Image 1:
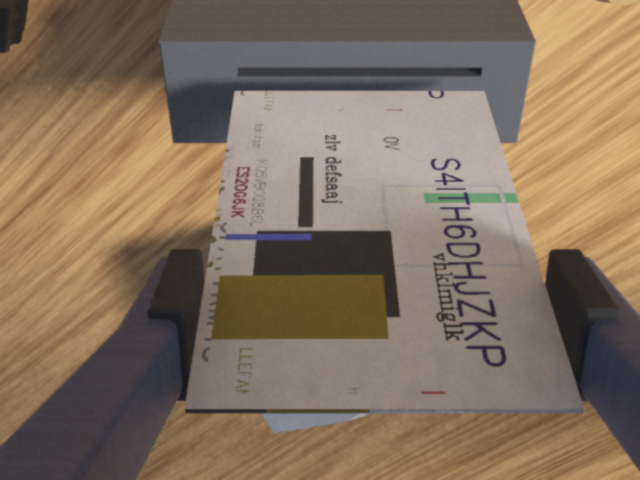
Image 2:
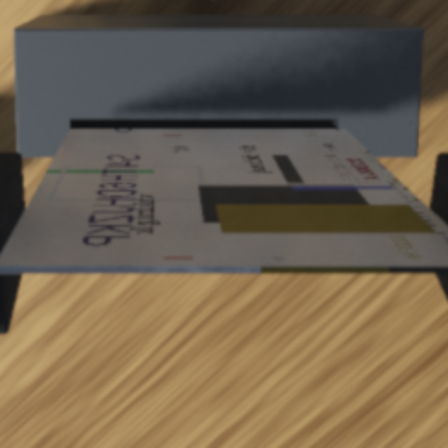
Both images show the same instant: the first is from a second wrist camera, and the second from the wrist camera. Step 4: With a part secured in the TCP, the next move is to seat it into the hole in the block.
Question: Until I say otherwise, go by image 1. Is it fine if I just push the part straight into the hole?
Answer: Yes. It's lined up and straight, so slide it straight in.
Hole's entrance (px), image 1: [359, 71]
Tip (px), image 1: [359, 92]
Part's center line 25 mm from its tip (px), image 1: [364, 157]
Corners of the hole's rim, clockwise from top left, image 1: [237, 67], [481, 67], [480, 76], [237, 76]
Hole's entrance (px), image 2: [204, 124]
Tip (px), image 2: [207, 130]
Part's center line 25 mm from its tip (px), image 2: [213, 156]
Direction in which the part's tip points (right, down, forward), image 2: [0.00, -0.19, 0.98]
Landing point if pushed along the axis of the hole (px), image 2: [205, 123]
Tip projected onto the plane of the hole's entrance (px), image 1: [358, 72]
